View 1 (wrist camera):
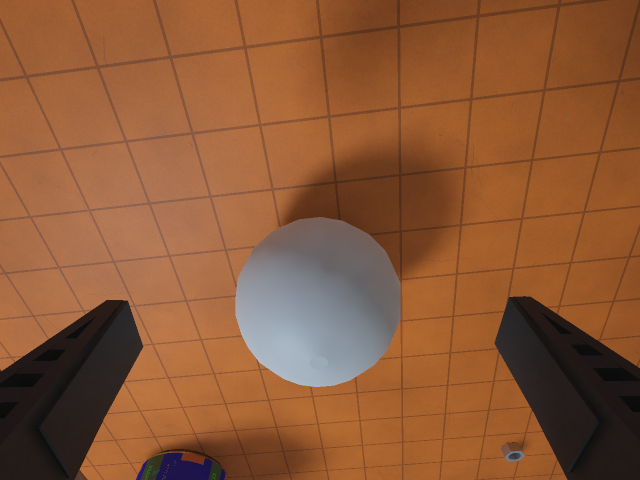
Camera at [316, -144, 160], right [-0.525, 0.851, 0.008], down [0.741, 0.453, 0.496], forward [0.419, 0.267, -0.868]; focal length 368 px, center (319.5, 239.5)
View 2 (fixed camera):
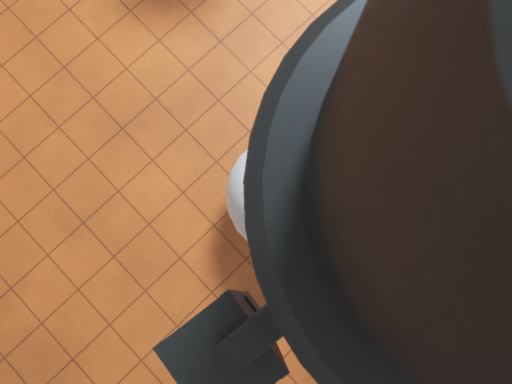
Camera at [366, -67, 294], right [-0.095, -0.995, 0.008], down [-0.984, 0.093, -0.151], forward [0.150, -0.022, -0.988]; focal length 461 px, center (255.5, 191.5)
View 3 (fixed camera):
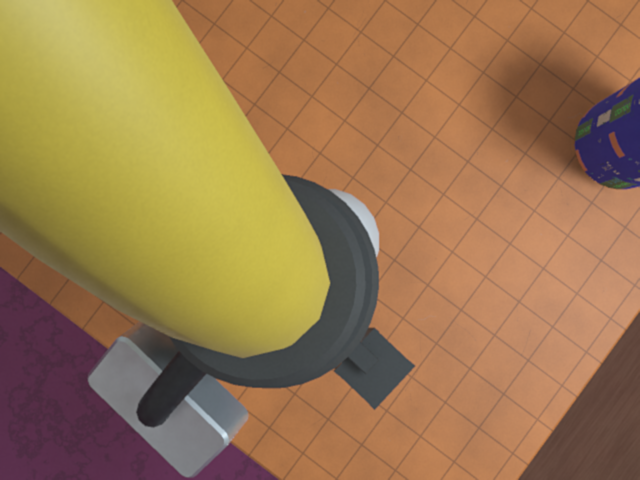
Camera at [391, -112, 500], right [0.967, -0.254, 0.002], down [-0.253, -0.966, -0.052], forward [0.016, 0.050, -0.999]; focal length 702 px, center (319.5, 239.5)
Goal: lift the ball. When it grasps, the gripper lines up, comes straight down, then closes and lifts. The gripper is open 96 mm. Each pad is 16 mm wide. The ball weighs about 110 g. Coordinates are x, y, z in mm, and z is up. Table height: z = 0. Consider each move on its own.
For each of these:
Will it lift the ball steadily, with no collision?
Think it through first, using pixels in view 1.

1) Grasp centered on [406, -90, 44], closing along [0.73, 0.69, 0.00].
Open fingertips: [286, 218] and [336, 393]
Their height above the table: 44 mm
Way in: clear.
The fingers overlap it by 26 mm from their tips.
Width at the pads: 67 mm
Once gripped, the pads press on it about 10° from head-on.
Weight: about 110 g
Center of mass: [318, 298], 3 mm horizontally from the middle of where it's gripped
The pads can hold that.
Answer: Yes

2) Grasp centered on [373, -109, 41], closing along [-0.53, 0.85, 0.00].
Open fingertips: [189, 238] and [447, 235]
Their height above the table: 41 mm
Way in: clear.
The fingers overlap it by 17 mm from their tips.
They meet a corner or a slope.
That's too steep for friction to hold.
Answer: No

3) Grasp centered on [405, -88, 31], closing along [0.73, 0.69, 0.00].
Open fingertips: [293, 204] and [338, 372]
Their height above the table: 31 mm
Way in: clear.
The fingers overlap it by 39 mm from their tips.
Width at the pads: 70 mm
Once gripped, the pads press on it head-on.
Weight: about 110 g
Center of mass: [318, 298], 2 mm horizontally from the middle of where it's gripped
The pads can hold that.
Answer: Yes
